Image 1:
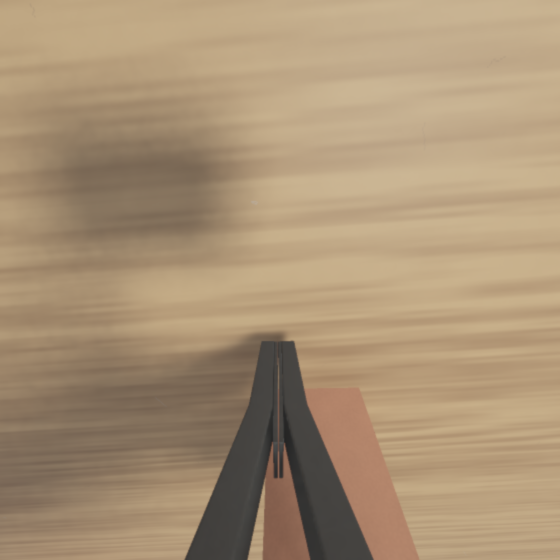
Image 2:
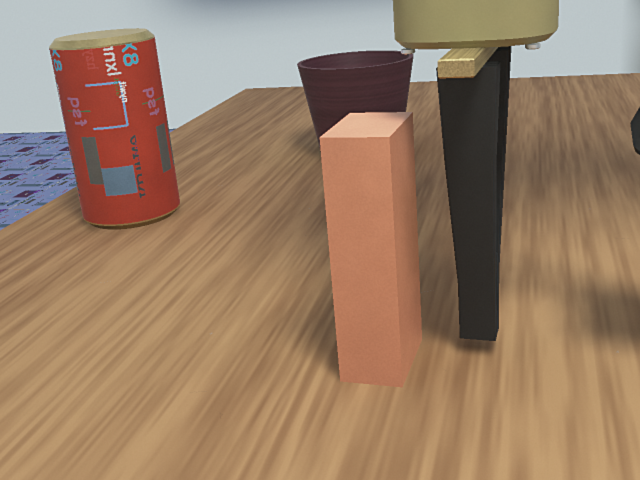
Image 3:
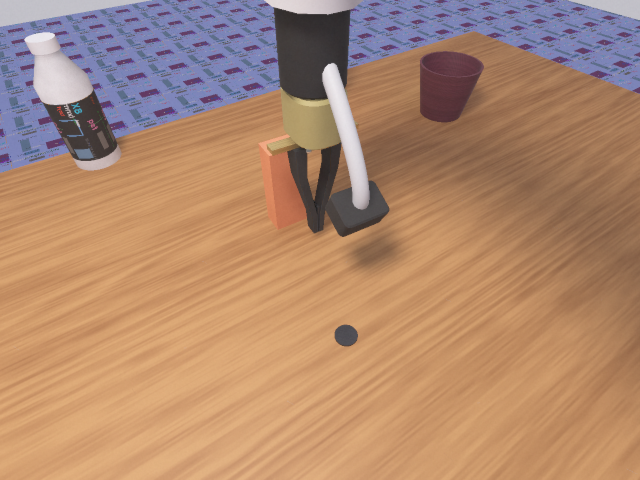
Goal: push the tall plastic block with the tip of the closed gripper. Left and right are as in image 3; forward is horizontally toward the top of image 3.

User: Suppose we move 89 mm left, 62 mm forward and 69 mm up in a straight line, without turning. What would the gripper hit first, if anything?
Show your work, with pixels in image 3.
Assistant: Path of the gripper's tip: (315, 227) to (234, 144)
Height above the table: 7 mm to 76 mm
After 22 mm, a finger hits the tall plastic block at (275, 153).
Answer: The tall plastic block
